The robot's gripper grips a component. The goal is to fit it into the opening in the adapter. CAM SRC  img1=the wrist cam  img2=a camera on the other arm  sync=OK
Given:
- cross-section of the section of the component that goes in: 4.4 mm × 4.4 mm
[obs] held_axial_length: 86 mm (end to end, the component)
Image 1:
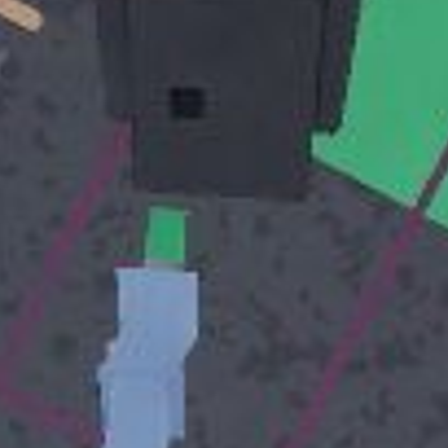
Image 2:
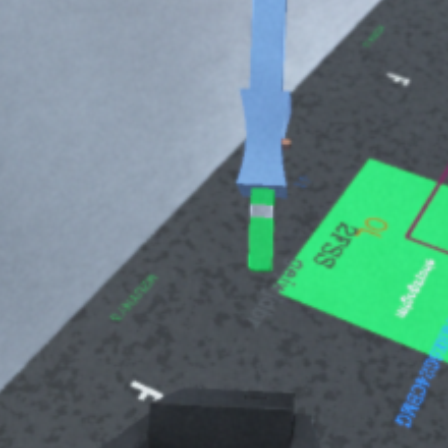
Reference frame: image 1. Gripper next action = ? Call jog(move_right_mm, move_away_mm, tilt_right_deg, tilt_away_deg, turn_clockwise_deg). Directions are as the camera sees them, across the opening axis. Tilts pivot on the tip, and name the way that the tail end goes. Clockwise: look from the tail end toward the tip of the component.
jog(0.0, 0.0, 0, 0, 0)
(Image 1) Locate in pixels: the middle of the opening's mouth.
(186, 103)
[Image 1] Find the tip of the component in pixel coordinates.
(169, 222)
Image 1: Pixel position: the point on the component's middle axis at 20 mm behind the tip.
(153, 331)
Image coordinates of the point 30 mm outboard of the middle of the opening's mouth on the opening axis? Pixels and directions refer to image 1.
(165, 245)
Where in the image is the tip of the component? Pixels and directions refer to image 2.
(260, 270)
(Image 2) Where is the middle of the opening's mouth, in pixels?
(255, 397)
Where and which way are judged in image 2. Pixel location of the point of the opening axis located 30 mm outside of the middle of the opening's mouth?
(261, 246)
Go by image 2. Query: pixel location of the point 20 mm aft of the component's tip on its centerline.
(264, 165)
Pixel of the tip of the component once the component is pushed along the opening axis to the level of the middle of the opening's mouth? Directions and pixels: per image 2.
(255, 397)
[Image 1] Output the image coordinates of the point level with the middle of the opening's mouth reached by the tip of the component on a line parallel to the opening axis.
(186, 103)
